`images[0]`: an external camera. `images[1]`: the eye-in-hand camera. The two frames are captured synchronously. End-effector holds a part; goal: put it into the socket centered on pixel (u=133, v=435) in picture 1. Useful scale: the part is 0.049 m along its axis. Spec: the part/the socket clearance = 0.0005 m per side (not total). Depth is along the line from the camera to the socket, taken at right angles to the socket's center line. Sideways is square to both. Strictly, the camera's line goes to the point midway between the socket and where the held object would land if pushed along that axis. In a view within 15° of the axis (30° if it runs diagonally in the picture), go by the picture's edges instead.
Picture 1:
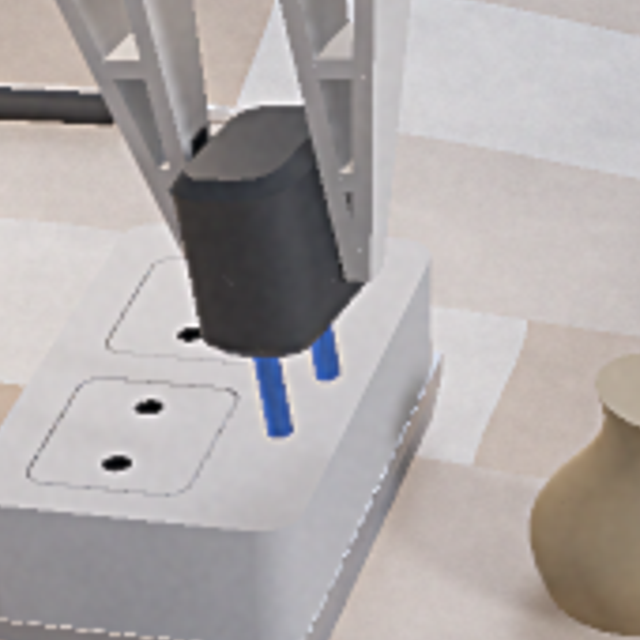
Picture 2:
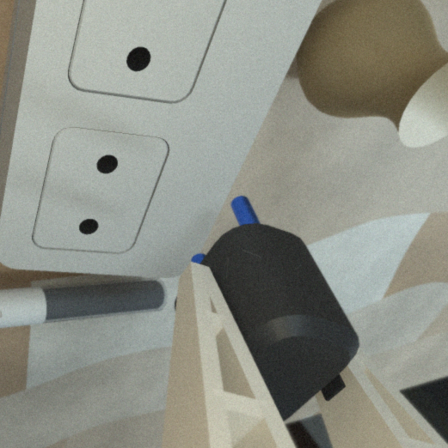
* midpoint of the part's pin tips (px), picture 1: (305, 405)
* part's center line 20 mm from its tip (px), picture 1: (285, 299)
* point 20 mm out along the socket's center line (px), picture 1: (126, 333)
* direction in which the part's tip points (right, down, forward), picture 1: [0.27, 0.82, 0.51]
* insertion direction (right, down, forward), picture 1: [0.15, 0.81, 0.57]
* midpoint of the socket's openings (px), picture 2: (97, 196)
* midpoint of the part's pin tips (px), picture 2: (218, 231)
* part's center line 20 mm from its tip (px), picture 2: (238, 283)
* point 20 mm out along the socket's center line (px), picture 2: (114, 246)
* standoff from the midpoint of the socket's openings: 10 mm
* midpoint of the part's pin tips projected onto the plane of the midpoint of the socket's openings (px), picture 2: (205, 209)
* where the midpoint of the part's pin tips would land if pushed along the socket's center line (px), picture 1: (306, 453)
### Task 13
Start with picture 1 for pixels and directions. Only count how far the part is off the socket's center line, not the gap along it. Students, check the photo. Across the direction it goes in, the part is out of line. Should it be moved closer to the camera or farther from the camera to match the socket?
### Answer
Farther
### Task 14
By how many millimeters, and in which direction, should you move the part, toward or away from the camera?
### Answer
10 mm away from the camera
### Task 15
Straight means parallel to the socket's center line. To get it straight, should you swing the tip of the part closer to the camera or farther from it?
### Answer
farther
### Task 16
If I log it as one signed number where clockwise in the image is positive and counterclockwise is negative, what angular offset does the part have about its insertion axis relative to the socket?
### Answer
9.6°
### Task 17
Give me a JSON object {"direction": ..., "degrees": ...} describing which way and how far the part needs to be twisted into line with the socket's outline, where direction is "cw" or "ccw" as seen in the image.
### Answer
{"direction": "ccw", "degrees": 9.6}
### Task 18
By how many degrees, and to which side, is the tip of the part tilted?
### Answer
7.3° to the right
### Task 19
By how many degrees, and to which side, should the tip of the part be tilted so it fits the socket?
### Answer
7.3° to the left
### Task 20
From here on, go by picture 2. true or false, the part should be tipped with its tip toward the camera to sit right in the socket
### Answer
true
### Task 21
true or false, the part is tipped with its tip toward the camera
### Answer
false
